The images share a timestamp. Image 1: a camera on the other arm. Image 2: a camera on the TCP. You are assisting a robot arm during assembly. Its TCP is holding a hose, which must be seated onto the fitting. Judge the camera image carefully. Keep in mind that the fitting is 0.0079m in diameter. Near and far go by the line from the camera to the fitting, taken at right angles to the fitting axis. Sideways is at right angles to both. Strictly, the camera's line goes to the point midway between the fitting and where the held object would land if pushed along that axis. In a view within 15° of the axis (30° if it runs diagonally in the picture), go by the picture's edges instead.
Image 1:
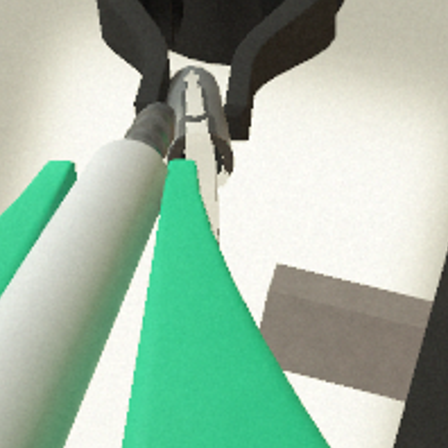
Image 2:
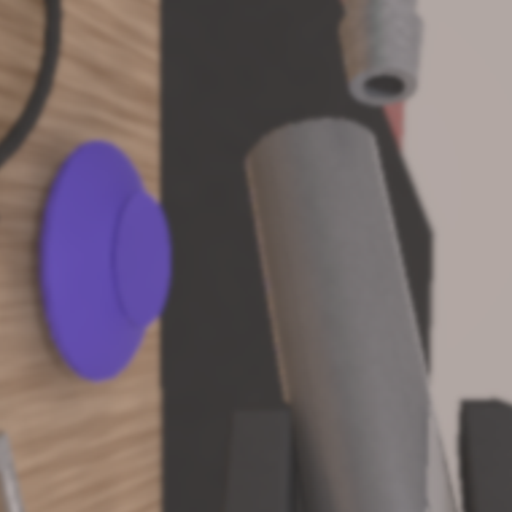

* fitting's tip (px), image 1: (159, 118)
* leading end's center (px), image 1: (200, 163)
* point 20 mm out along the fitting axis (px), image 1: (177, 84)
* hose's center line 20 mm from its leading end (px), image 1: (197, 129)
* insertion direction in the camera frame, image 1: [-0.06, 0.32, -0.95]
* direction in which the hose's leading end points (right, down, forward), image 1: [0.12, 0.28, -0.95]
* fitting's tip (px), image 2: (383, 86)
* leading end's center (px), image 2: (310, 151)
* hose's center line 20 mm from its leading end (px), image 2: (347, 345)
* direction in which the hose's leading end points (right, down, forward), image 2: [-0.17, -0.88, 0.44]
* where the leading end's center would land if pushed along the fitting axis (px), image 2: (310, 140)
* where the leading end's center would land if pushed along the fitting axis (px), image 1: (199, 165)
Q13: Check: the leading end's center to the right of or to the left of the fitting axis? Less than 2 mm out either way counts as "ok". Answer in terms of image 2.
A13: left
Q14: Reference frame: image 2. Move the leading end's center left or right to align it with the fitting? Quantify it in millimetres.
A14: 7 mm right
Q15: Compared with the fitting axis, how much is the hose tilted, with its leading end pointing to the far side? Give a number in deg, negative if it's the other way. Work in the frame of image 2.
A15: -2
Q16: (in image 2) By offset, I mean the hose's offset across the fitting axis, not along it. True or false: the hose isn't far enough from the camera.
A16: False
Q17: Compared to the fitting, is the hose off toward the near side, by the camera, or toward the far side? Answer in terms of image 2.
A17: Toward the far side, 9 mm.
